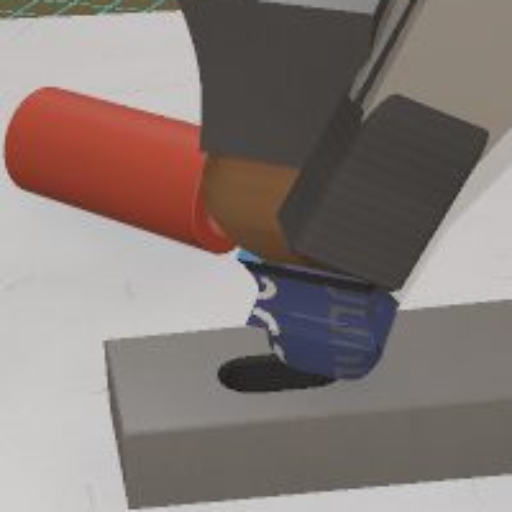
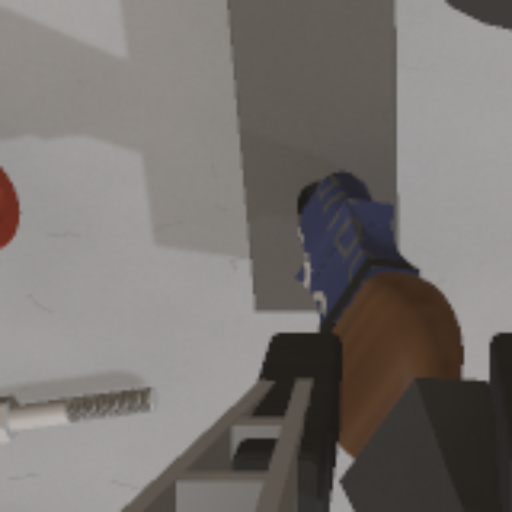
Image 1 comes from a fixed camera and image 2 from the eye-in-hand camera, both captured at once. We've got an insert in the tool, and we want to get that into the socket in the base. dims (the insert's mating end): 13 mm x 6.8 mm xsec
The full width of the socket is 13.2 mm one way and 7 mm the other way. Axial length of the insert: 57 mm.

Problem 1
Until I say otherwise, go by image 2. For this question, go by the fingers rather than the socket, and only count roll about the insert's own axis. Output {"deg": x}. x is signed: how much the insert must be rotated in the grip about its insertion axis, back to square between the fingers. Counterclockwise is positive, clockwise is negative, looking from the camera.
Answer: {"deg": 30}
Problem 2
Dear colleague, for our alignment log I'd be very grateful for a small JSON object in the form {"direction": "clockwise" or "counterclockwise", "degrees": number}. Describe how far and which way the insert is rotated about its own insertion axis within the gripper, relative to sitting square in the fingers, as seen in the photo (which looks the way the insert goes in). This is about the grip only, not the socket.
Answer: {"direction": "clockwise", "degrees": 30}
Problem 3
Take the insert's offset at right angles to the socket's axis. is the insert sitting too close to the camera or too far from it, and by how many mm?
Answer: too close to the camera, 5.3 mm
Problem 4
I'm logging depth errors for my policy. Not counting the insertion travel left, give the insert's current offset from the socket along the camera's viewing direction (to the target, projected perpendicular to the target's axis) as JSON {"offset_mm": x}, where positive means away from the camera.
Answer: {"offset_mm": -5.3}
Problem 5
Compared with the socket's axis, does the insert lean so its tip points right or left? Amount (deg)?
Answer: 19° left
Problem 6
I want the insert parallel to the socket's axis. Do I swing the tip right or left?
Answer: right
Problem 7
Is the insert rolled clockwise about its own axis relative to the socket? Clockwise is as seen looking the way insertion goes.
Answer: yes
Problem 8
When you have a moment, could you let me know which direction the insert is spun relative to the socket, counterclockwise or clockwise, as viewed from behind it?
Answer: Clockwise
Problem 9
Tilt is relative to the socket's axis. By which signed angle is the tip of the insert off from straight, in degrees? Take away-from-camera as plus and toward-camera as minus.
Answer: -4°
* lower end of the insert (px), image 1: [326, 356]
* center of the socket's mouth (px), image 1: [280, 371]
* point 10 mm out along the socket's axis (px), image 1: [276, 295]
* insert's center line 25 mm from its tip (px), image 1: [311, 205]
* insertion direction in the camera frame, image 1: [0.14, 0.91, 0.38]
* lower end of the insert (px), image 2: [328, 199]
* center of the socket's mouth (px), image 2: [327, 218]
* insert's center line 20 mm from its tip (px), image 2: [372, 318]
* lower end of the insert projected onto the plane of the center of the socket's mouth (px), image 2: [329, 190]
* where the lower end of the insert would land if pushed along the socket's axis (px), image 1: [327, 368]
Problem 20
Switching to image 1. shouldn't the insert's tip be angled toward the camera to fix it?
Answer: yes
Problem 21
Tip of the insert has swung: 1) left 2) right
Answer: 2
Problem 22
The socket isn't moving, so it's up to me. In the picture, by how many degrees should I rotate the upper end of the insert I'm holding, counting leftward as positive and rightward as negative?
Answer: -2°
